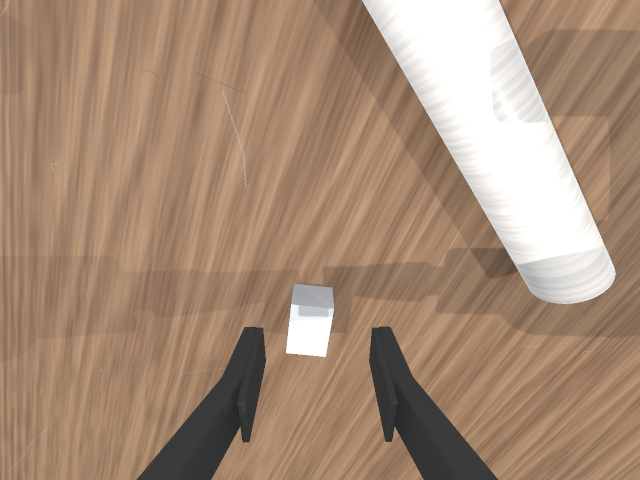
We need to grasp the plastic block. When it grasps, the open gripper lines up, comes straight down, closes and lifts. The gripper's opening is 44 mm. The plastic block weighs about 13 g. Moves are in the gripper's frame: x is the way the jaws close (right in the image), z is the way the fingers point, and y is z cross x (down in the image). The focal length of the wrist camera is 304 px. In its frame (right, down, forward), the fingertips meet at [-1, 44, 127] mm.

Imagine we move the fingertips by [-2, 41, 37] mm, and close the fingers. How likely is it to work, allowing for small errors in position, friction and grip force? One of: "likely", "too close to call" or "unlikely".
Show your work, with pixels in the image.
Open fingertips: [275, 355] and [351, 355]
Their height above the table: 15 mm
Way in: clear.
The fingers overlap it by 6 mm from their tips.
Width at the pads: 22 mm
Once gripped, the pads press on it head-on.
Weight: about 13 g
Center of mass: [309, 319], 15 mm horizontally from the middle of where it's gripped
The pads can hold that.
Answer: likely
